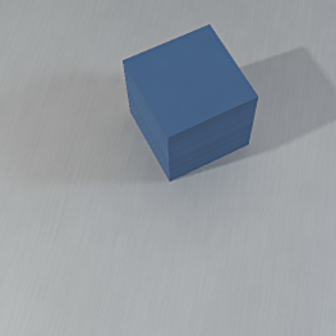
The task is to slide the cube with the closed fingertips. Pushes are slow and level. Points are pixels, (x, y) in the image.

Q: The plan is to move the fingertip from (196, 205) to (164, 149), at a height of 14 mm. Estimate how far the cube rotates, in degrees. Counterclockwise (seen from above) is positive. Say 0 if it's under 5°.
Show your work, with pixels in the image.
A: In the image, it goes mostly up.
The center of mass is at (189, 104). Projected to the push's height, it's at (189, 112).
The push's line passes left of the center of mass.
Pushing up, left of the center of mass, turns it clockwise.
Answer: -25
